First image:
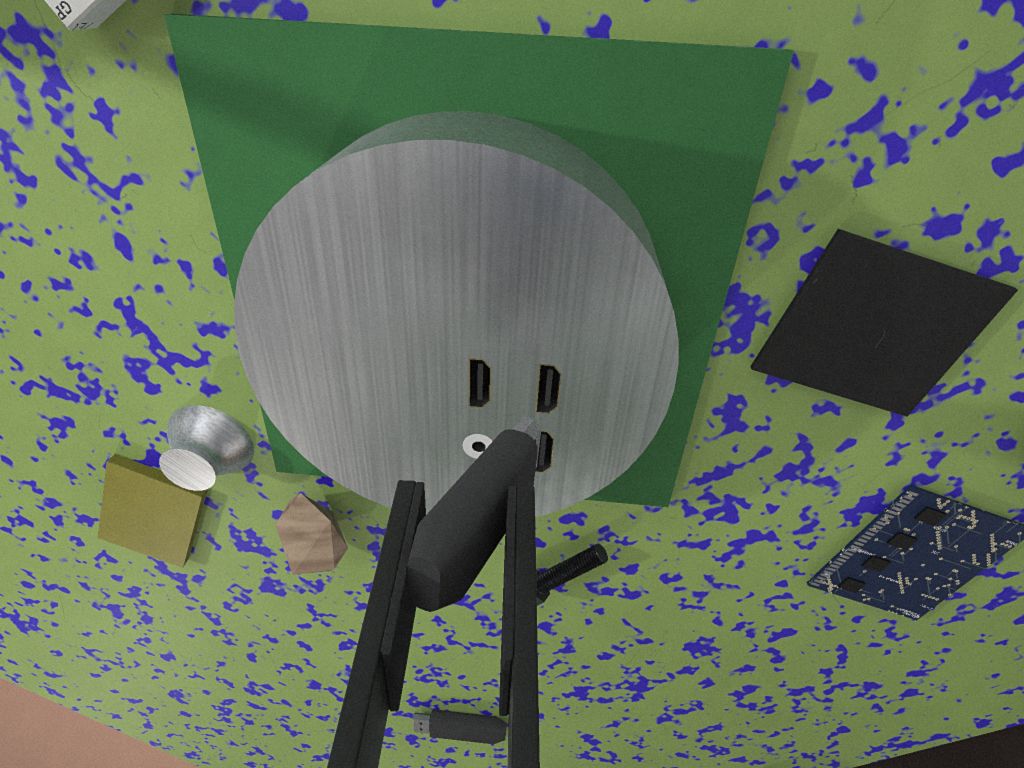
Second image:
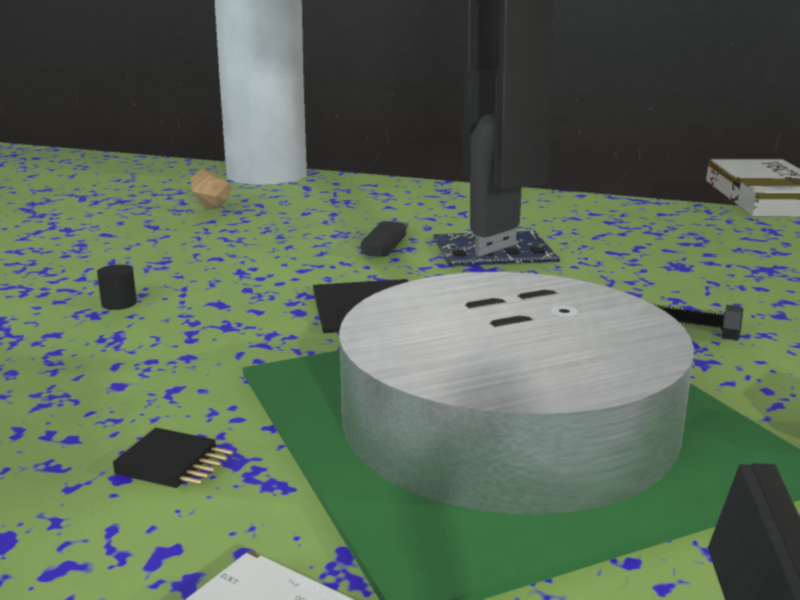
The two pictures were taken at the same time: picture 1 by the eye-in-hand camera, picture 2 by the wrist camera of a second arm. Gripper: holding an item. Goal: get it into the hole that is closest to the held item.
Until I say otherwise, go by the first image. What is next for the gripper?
Swing the item's tail end 17.2° right and 11.3° away from the camera, pivoting on its tip. Shift the item 3.5 mm right and 0.9 mm toward the camera. Then guide it straight in.
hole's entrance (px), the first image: (548, 389)
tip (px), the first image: (530, 445)
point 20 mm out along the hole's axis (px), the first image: (545, 439)
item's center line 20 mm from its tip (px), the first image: (496, 489)
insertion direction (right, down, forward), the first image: [0.08, -0.56, 0.82]
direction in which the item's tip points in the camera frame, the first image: [0.37, -0.35, 0.86]
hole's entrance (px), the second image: (484, 302)
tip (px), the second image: (494, 247)
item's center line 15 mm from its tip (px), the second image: (495, 211)
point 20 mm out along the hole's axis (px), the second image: (486, 248)
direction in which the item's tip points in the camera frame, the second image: [0.05, 0.75, 0.66]
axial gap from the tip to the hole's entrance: 21.2 mm
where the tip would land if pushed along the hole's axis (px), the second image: (491, 305)
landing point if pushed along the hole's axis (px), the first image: (534, 391)
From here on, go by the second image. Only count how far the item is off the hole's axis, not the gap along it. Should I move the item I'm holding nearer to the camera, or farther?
I should move it farther.
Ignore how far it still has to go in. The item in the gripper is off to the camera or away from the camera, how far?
To the camera, 2.5 mm.
